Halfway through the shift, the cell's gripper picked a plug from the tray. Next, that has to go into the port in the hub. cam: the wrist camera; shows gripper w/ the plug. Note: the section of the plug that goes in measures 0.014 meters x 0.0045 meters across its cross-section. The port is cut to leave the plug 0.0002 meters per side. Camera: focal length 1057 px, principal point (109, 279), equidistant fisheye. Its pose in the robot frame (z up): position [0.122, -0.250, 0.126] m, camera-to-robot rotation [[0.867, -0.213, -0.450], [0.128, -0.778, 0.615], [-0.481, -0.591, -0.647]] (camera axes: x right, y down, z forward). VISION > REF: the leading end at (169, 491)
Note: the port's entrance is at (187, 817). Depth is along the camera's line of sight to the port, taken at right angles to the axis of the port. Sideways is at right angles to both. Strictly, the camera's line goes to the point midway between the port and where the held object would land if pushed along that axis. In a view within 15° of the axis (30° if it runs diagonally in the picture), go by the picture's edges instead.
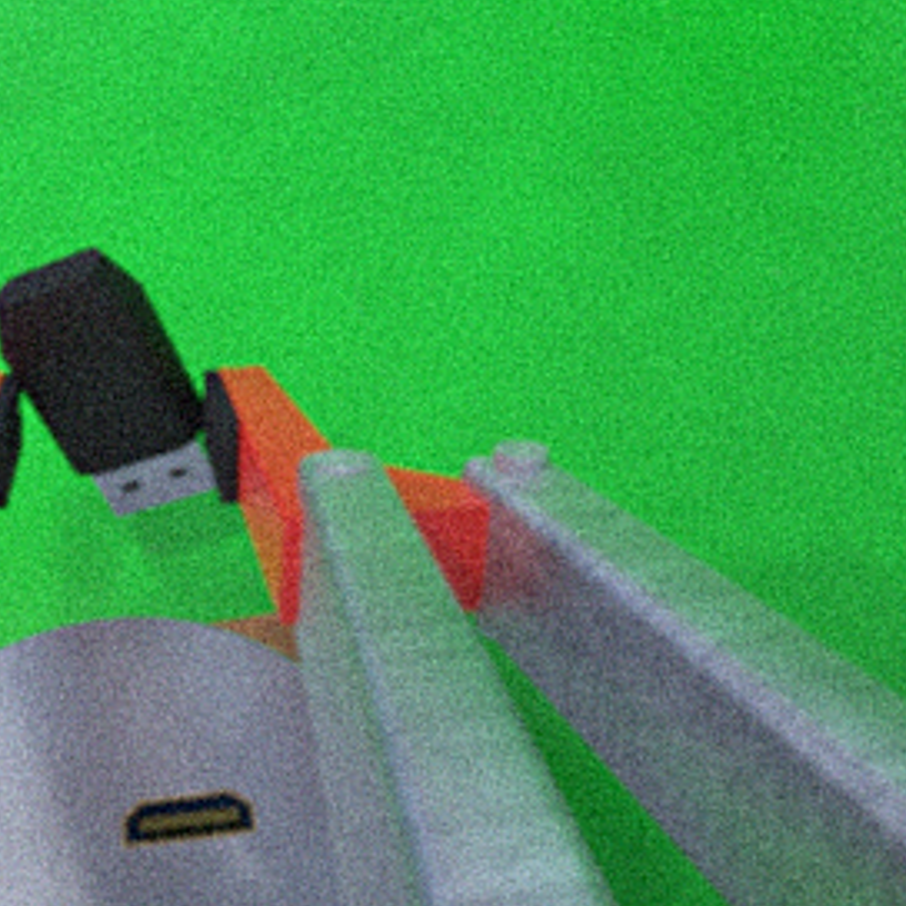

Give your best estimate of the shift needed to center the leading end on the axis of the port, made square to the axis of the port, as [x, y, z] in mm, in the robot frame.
[6.1, -40.2, 0.5]
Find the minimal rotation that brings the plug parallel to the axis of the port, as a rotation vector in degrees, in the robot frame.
[15, 15, -5]
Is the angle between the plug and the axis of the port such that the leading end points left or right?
Right
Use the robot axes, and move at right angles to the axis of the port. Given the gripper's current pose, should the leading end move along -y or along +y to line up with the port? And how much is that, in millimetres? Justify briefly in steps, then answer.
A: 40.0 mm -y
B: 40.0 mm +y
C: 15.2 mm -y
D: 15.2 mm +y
Move right ≈ -15.2 mm, along [0.83, 0.50, -0.24]
Move to the far side ≈ -37.7 mm, along [-0.50, 0.86, 0.09]
y: -15.2 × 0.5 + -37.7 × 0.86 = -40.0 mm
Answer: A
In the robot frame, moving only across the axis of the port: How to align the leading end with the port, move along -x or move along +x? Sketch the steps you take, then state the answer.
Move right ≈ -15.2 mm, along [0.83, 0.50, -0.24]
Move to the far side ≈ -37.7 mm, along [-0.50, 0.86, 0.09]
x: -15.2 × 0.83 + -37.7 × -0.5 = 6.2 mm
Answer: +x
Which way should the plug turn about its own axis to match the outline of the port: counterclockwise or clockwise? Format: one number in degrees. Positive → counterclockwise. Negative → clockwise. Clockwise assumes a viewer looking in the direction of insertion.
2
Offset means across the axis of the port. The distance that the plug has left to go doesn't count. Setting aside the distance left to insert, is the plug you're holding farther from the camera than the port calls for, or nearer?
Farther
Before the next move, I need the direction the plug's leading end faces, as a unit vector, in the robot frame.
[0.01, -0.31, -0.95]
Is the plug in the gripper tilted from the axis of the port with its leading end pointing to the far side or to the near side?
Near side
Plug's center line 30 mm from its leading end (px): (61, 303)
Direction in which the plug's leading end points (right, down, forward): [0.43, 0.80, 0.42]
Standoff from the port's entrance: 4.6 mm
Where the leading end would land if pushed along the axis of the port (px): (176, 509)
